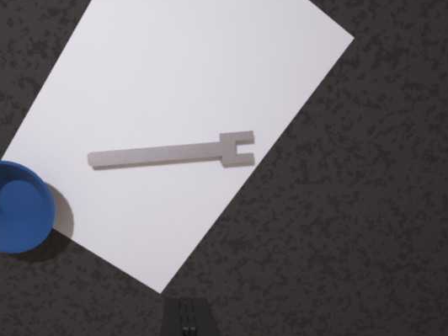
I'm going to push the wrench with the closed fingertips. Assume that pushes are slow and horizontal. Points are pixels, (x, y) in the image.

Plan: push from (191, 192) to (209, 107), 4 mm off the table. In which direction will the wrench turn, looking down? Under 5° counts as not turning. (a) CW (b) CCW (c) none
b
